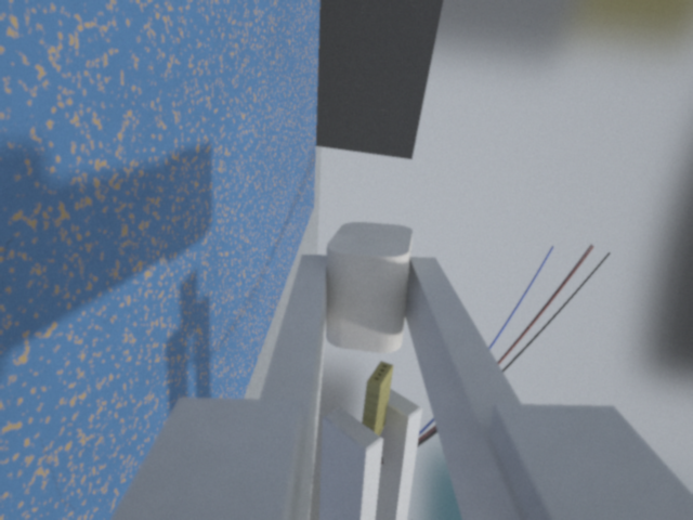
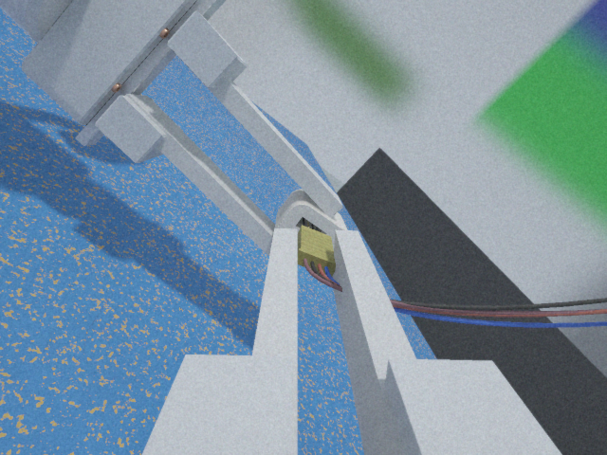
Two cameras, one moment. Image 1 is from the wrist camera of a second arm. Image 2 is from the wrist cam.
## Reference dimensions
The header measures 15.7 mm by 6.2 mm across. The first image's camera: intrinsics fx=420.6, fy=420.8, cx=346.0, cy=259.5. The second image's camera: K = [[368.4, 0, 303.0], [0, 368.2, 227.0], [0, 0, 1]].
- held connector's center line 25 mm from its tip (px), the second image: x=315, y=259
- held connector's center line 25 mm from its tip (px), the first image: x=373, y=423

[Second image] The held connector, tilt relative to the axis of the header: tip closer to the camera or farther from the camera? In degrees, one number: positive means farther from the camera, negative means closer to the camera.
-2
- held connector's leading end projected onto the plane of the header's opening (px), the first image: x=383, y=333
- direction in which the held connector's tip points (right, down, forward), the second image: [0.01, -0.36, 0.93]

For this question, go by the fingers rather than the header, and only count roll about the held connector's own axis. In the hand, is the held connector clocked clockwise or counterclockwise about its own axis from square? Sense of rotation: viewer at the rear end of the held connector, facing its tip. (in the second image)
clockwise
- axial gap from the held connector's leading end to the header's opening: 17.0 mm
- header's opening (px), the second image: x=311, y=229
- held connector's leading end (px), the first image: x=380, y=372

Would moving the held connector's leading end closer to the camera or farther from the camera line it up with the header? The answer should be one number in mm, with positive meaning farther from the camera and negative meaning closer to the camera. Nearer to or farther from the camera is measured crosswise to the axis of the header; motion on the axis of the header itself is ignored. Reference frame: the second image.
2.8

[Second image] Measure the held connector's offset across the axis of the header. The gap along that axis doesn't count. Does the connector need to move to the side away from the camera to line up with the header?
Yes
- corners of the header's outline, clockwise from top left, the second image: x=302, y=216, x=327, y=233, x=319, y=242, x=295, y=226
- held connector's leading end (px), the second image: x=314, y=235
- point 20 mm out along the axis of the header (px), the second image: x=313, y=243

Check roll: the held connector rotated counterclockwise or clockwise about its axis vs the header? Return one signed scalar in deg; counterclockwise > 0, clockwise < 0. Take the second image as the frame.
13

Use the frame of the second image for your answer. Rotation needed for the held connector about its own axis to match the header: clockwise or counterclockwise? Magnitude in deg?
clockwise, 13°
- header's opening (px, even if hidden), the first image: x=376, y=330
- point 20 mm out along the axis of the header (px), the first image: x=374, y=375
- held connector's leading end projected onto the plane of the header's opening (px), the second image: x=312, y=224
